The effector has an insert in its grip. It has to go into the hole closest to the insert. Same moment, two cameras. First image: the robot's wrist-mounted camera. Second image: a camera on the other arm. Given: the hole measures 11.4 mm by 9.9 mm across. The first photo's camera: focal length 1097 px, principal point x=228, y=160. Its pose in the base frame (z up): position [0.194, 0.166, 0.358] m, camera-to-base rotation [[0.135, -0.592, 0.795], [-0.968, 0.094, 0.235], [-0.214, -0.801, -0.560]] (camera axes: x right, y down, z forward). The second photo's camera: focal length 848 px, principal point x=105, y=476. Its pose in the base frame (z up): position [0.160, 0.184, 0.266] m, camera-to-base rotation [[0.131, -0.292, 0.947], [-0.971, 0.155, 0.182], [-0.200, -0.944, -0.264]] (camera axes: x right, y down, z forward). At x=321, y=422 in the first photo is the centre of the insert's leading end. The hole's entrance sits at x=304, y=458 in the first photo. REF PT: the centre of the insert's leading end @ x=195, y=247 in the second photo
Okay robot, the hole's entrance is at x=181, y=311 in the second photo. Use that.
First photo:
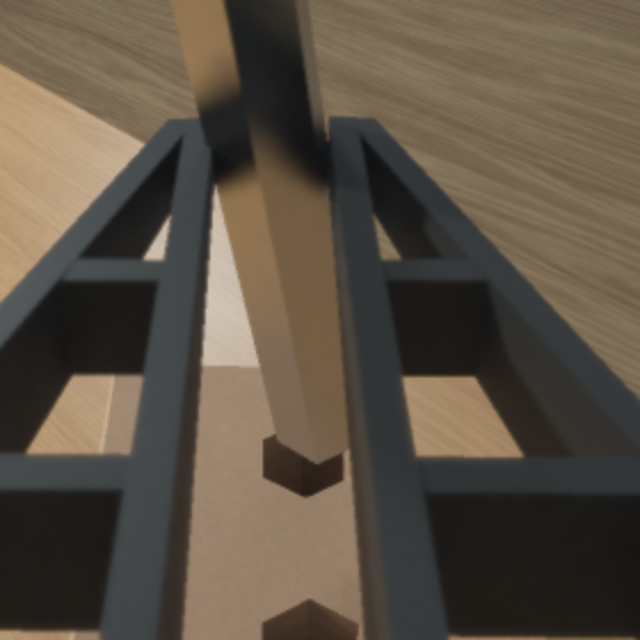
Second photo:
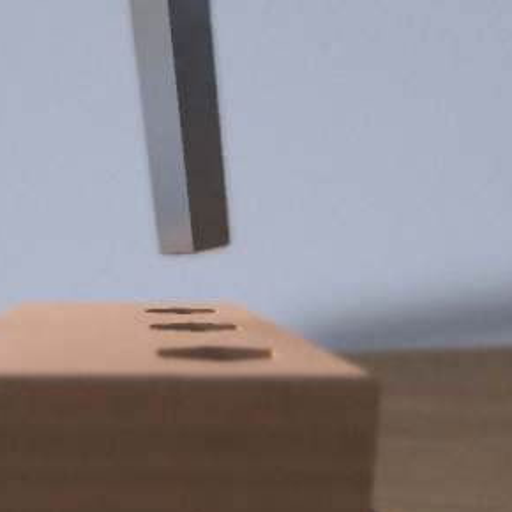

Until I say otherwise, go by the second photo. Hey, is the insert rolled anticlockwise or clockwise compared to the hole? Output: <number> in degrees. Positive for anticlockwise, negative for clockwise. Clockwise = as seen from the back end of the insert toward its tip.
-7
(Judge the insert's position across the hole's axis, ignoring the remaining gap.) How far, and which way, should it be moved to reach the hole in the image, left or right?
1.7 mm left
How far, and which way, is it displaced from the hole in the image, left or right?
1.7 mm right
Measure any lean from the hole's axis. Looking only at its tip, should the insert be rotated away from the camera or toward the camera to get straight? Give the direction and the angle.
Toward the camera, 10°
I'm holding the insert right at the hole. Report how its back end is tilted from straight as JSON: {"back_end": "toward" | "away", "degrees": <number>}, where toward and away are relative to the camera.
{"back_end": "toward", "degrees": 10}
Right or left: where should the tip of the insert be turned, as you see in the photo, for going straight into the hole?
left
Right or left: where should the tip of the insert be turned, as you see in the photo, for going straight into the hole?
left
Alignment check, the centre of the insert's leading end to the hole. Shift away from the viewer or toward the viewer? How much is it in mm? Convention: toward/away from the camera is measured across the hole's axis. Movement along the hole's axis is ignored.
away, 1.9 mm
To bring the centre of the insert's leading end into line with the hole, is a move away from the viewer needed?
yes
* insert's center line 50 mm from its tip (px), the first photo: x=256, y=81
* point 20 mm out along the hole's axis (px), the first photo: x=309, y=333
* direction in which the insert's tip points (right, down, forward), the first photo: [0.16, 0.71, 0.68]
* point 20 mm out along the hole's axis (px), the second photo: x=184, y=155
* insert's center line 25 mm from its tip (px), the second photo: x=173, y=35
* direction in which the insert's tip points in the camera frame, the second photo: [0.15, 0.90, 0.41]
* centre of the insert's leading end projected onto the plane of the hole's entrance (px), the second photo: x=194, y=312
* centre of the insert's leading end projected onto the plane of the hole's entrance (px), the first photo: x=318, y=472
